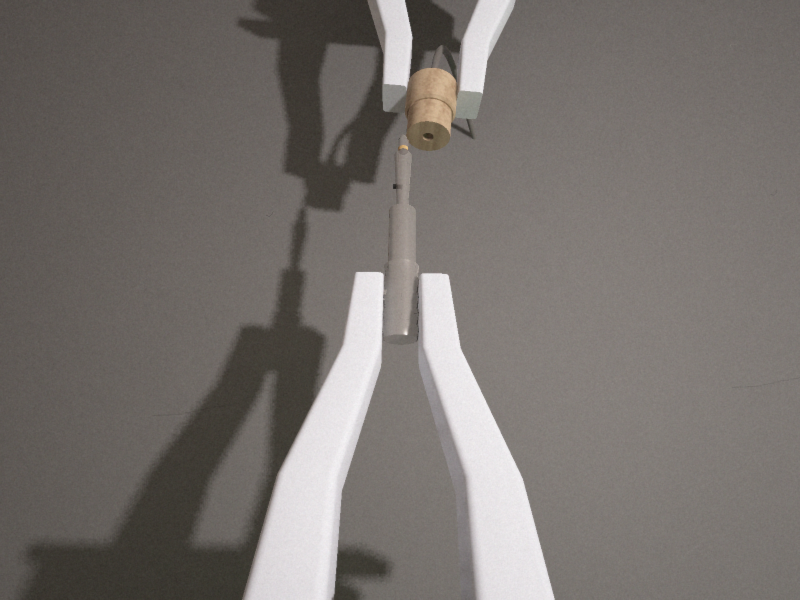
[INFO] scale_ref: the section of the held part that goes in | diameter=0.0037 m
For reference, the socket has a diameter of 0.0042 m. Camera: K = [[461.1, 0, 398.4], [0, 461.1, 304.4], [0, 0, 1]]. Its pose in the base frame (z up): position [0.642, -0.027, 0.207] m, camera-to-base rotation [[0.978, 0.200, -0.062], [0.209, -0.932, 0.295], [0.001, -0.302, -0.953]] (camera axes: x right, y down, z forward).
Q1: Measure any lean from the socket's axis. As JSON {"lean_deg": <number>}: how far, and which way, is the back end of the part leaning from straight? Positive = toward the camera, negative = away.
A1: {"lean_deg": 3.2}

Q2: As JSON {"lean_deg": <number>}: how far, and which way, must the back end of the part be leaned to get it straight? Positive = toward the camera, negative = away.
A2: {"lean_deg": -3.2}

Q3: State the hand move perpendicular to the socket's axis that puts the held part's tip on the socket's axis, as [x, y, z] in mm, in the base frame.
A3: [9.2, 1.1, 0.0]

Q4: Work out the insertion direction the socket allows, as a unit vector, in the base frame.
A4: [-0.12, 0.99, -0.02]

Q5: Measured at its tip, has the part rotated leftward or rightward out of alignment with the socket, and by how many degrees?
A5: Leftward, 4.4°

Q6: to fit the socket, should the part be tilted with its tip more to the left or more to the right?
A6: right

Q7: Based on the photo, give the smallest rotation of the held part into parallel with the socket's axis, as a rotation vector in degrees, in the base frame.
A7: [3, 0, -4]

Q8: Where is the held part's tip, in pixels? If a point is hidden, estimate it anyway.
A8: [403, 136]

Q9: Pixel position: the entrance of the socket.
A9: [428, 136]

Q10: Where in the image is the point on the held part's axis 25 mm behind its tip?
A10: [402, 191]

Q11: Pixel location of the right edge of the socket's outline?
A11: [433, 137]

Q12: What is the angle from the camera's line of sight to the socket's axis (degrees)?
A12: 50.9

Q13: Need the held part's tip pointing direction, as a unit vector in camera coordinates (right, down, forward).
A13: [0.01, -0.93, 0.37]

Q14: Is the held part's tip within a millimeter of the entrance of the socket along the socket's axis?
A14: yes

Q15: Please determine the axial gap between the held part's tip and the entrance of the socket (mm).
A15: 0.5

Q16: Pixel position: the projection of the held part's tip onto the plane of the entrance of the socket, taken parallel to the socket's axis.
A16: [403, 134]
